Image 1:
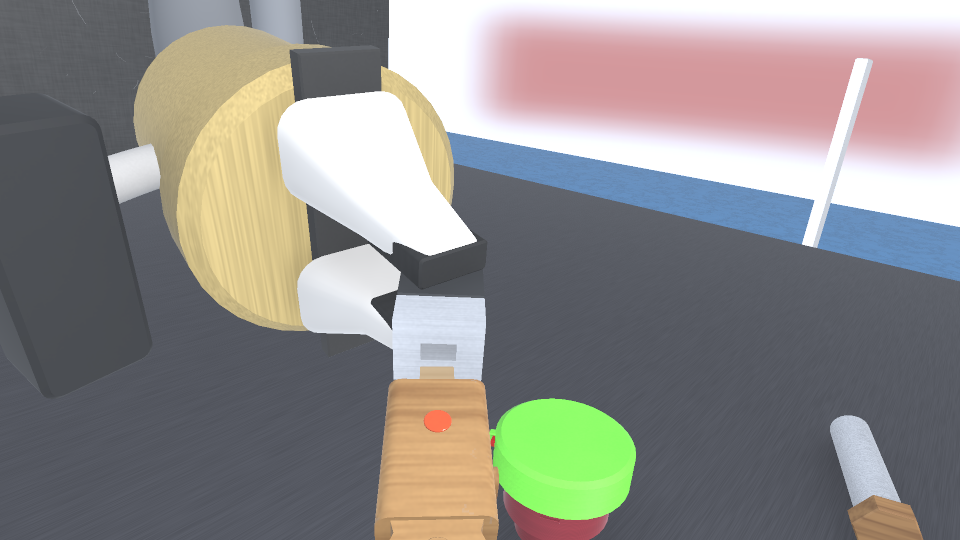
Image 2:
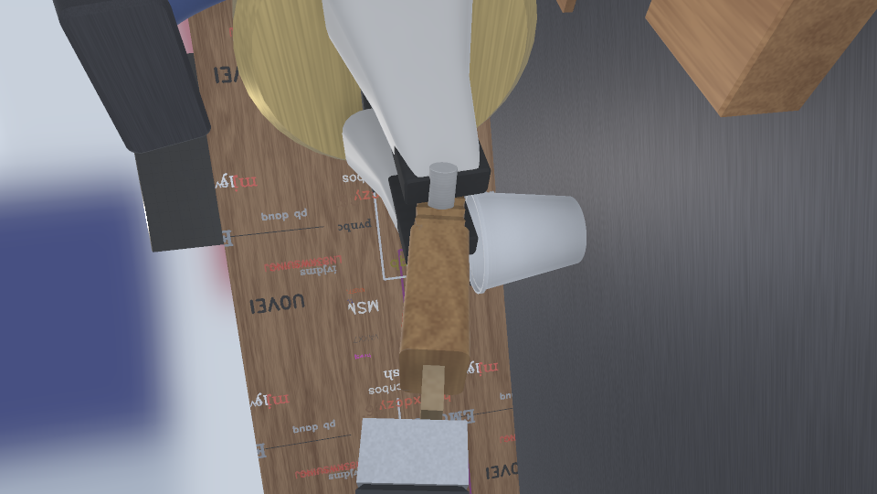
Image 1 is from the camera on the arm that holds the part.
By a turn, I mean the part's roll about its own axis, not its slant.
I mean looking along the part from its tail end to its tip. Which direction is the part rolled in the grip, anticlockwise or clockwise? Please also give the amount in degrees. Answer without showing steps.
0°
